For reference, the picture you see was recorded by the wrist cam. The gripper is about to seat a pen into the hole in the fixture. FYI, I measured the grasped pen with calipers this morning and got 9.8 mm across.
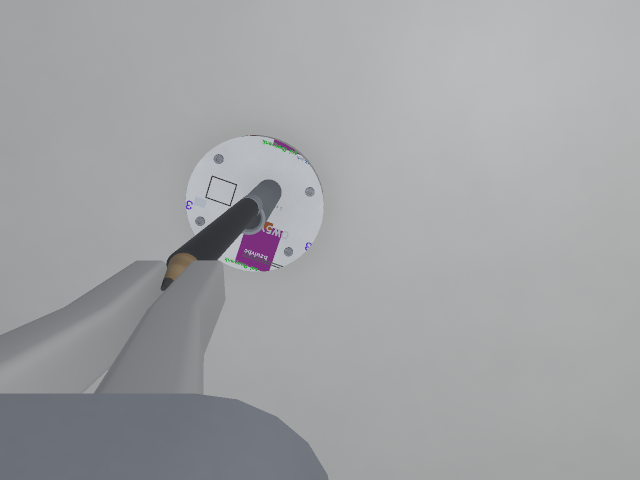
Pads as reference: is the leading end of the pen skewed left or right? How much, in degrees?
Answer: right, 2°
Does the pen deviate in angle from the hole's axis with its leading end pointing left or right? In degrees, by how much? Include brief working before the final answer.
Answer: Leading end at (252, 204)
50 mm back along its center line: (223, 231)
If it were straight, that would be at (228, 231)
The difference has a component of 5.2 px left
At about 2.89 px/mm, that's 5.2 / 2.89 = 1.8 mm
Its back end leans asin(1.8 / 50) = 2° that way, so its leading end points right
Final answer: right, 2°
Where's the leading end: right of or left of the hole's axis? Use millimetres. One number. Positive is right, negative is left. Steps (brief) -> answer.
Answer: Leading end at (252, 204), hole at (248, 218)
Gap along the axis ≈ 9.0 mm
Pushed straight in, it lands at (255, 201)
Its miss has a component of 7.8 px right
Scale that way ≈ 2.11 px/mm
Offset = 7.8 / 2.11 = 3.7 mm
Final answer: 3.7
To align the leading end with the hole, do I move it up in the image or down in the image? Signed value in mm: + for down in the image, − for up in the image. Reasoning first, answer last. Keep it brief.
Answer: Leading end at (252, 204), hole at (248, 218)
Gap along the axis ≈ 9.0 mm
Pushed straight in, it lands at (255, 201)
Its miss has a component of 17.0 px up in the image
Scale that way ≈ 2.08 px/mm
Offset = 17.0 / 2.08 = 8.2 mm
Final answer: 8.2
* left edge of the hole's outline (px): (235, 218)
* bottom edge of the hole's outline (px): (248, 230)
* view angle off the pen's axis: 16°
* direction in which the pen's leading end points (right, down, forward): [0.04, -0.26, 0.97]
